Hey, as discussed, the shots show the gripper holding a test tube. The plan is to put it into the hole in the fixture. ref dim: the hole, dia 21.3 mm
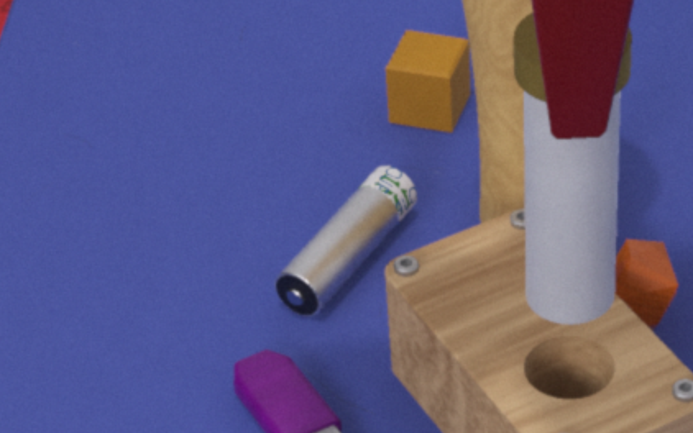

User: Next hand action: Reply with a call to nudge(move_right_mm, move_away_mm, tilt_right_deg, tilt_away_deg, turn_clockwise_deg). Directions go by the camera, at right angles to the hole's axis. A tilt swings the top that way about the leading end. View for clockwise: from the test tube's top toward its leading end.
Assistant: nudge(0.0, 0.0, 0, 0, 0)
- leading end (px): (570, 297)
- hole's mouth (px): (569, 367)
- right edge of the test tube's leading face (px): (609, 297)
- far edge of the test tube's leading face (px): (570, 270)
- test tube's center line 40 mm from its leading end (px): (571, 157)
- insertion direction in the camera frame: [0.02, 0.70, 0.72]
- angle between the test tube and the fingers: 0°
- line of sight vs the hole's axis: 46°
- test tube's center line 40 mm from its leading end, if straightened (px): (571, 157)
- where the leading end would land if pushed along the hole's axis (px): (569, 367)
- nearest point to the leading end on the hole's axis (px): (570, 297)
